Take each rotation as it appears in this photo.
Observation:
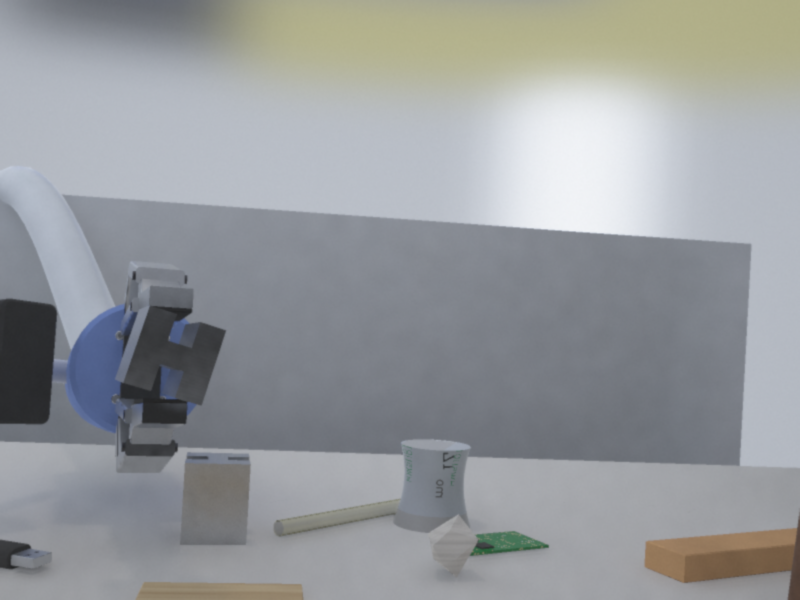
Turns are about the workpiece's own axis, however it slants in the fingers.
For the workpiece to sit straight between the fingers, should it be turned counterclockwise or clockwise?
Counterclockwise
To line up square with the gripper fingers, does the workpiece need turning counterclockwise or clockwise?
Counterclockwise
